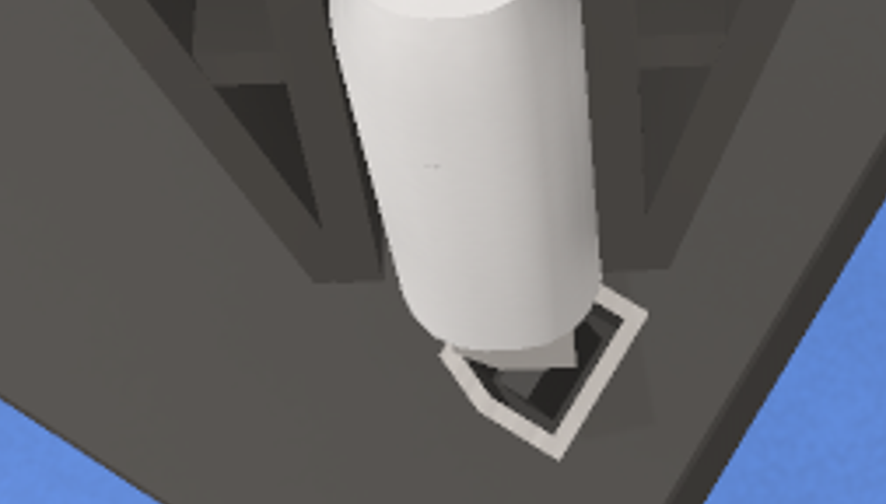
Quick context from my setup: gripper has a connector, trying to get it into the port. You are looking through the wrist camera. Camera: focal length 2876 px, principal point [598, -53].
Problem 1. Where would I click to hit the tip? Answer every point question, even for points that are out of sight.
[513, 307]
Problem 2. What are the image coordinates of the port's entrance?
[537, 345]
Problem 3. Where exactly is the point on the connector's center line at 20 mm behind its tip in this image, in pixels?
[492, 185]
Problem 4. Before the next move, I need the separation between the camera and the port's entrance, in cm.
18.6 cm
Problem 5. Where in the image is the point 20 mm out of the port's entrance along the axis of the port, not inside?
[483, 293]
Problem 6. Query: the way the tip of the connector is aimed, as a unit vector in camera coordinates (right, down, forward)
[0.03, 0.44, 0.90]
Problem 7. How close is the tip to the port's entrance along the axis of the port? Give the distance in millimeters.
Can't tell exactly when looking along the axis: about 6 to 25 mm. A side view would help.
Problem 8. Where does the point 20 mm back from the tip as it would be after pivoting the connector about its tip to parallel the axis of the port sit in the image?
[453, 247]
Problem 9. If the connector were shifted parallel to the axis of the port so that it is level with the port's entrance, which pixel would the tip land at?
[540, 333]
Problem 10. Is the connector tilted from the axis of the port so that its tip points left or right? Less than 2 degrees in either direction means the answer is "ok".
left
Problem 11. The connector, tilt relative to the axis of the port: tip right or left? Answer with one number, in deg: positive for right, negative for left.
-6
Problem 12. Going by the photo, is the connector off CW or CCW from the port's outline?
It's off 35° CCW.
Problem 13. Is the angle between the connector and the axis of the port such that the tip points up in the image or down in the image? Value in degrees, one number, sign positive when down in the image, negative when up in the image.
10
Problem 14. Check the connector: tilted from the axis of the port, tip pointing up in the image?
no
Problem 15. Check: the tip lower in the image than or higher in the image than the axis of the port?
higher
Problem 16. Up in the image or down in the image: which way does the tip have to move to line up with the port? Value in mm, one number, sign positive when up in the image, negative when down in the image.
-0.8
